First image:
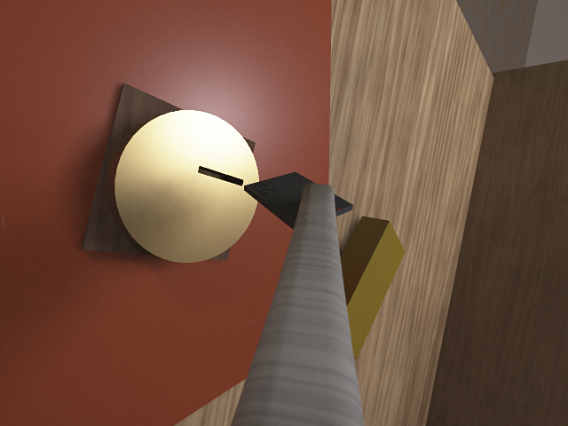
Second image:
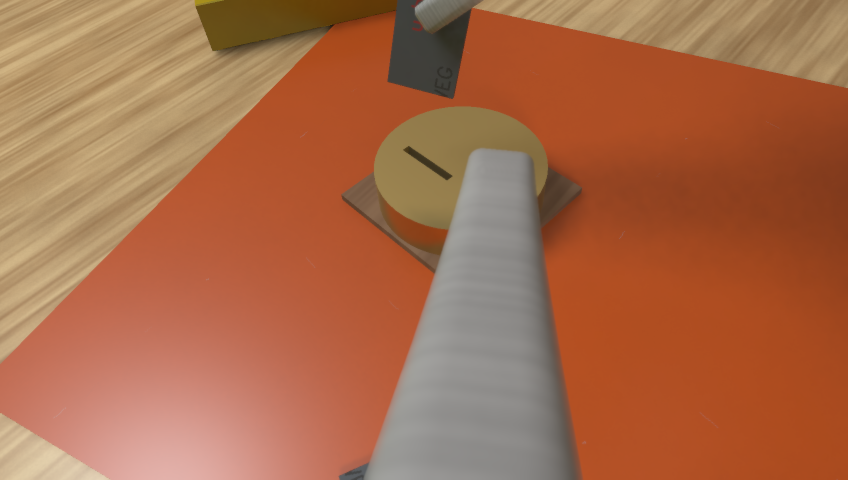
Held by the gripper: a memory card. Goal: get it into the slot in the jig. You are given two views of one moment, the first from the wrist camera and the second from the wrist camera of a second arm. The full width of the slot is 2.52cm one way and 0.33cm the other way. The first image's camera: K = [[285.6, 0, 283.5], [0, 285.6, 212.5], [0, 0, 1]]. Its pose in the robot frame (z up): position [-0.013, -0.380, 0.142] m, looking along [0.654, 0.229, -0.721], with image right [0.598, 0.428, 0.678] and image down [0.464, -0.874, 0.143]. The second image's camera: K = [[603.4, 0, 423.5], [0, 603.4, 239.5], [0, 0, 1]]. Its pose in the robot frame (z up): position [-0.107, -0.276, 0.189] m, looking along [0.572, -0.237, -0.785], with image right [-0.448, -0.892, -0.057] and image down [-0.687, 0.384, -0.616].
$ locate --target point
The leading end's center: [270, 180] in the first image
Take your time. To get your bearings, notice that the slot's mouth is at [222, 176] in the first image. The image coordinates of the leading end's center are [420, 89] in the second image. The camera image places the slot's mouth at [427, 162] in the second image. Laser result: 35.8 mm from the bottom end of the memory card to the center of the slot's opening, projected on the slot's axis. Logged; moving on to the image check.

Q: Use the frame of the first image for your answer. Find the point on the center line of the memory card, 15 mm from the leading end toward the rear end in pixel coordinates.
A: [294, 196]

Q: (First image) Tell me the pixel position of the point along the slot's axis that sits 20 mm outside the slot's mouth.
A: [246, 178]

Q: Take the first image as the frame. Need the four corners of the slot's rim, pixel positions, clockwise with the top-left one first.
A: [199, 165], [243, 179], [242, 186], [197, 172]

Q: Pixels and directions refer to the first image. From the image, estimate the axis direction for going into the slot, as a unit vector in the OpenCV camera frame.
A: [-0.68, -0.14, 0.72]

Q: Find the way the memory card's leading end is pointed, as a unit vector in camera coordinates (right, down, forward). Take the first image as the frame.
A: [-0.59, -0.45, 0.67]

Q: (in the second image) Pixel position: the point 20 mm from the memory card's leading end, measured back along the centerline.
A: [429, 33]

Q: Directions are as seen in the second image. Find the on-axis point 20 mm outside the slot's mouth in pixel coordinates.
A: [424, 124]

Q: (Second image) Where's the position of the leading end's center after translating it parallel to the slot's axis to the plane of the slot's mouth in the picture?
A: [426, 162]

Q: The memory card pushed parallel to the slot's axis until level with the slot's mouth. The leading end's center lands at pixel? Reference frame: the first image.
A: [222, 175]

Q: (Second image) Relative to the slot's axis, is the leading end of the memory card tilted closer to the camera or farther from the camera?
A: Closer

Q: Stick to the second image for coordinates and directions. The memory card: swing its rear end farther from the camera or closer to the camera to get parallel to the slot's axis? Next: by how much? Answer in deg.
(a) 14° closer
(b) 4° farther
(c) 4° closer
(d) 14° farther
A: a

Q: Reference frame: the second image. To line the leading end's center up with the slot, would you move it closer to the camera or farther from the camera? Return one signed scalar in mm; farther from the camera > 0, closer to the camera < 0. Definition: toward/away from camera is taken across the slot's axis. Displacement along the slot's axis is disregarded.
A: 0.0

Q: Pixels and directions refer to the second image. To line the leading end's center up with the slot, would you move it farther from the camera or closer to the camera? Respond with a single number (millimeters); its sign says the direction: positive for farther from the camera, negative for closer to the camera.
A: 0.0

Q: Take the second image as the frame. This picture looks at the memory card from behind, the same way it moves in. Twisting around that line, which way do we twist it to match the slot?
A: Clockwise.

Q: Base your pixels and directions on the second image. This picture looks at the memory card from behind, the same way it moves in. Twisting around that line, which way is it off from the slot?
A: Counterclockwise.

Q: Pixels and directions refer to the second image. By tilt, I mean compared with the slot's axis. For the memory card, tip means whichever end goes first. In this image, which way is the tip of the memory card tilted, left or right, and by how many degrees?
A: Left, 13 degrees
